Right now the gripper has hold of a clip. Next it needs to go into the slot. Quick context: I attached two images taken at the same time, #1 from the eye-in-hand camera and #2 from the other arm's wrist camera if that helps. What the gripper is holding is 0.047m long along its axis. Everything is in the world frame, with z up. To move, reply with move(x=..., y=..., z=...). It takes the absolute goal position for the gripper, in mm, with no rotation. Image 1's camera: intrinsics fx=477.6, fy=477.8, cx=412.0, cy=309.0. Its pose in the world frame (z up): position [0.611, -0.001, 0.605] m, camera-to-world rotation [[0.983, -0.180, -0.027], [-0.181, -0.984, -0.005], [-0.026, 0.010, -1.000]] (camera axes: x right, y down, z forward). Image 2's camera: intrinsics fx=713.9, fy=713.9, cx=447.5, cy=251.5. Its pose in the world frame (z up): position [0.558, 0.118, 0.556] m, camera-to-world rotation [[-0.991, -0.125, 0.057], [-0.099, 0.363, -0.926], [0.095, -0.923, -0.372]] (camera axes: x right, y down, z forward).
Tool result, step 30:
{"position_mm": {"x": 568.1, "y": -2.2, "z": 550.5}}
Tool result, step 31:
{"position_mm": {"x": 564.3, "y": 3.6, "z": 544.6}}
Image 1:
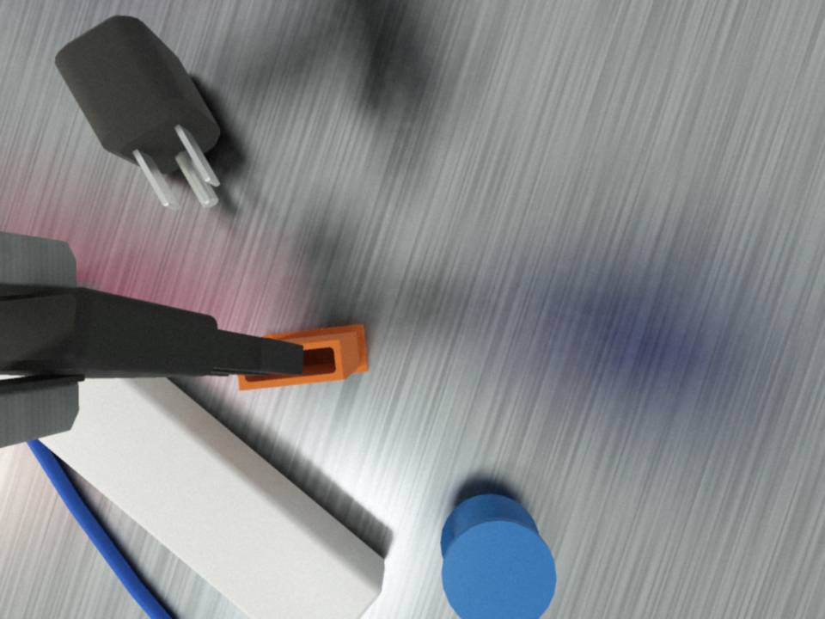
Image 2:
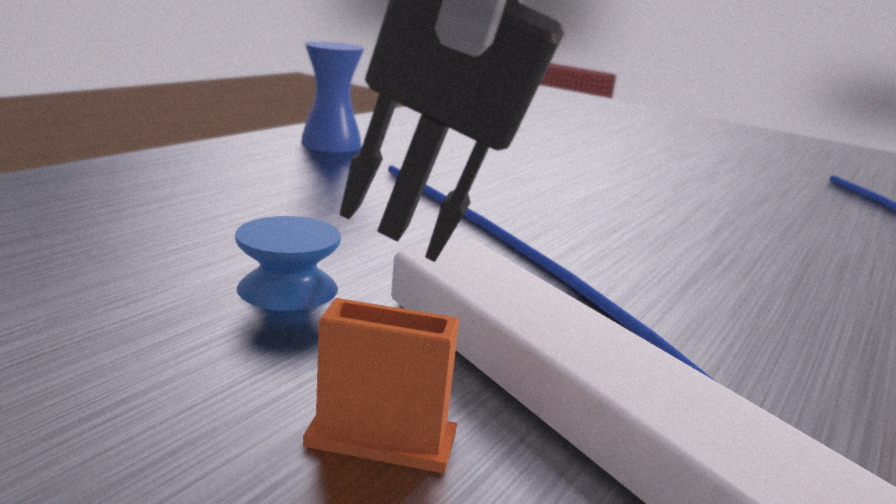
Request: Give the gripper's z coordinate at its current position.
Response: 544.6 mm
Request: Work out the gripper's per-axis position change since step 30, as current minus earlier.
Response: {"x": -3.8, "y": 5.8, "z": -5.9}
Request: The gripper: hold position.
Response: move(x=564.3, y=3.6, z=544.6)
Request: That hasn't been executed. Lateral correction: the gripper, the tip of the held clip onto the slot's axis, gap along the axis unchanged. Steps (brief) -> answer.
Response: Now at {"x": 564.3, "y": 3.6, "z": 544.6}
Move by {"x": -0.4, "y": -3.2, "z": 0.0}
x: 564.3 - 0.4 = 563.9
y: 3.6 - 3.2 = 0.4
z: 544.6 + 0.0 = 544.6
Final answer: move(x=563.9, y=0.4, z=544.6)
